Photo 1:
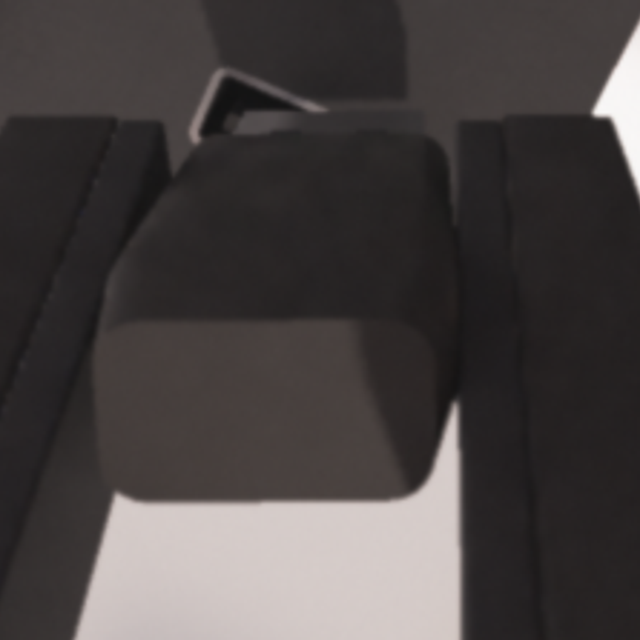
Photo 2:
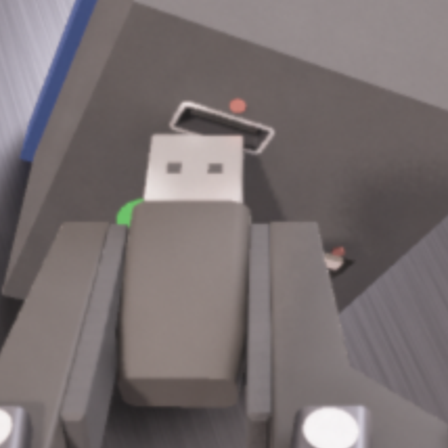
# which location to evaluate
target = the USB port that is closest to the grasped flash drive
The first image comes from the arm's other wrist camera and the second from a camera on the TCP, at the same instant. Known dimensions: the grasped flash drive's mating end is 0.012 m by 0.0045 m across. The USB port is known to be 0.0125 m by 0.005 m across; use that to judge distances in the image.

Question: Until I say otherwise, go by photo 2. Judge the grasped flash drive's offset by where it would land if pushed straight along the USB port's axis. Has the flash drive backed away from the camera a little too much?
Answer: Yes
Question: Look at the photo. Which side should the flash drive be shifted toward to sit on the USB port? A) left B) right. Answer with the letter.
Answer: B
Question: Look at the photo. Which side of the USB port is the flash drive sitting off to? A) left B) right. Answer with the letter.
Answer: A
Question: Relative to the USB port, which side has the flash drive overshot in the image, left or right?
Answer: Left
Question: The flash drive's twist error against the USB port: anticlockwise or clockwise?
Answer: The twist error is anticlockwise.
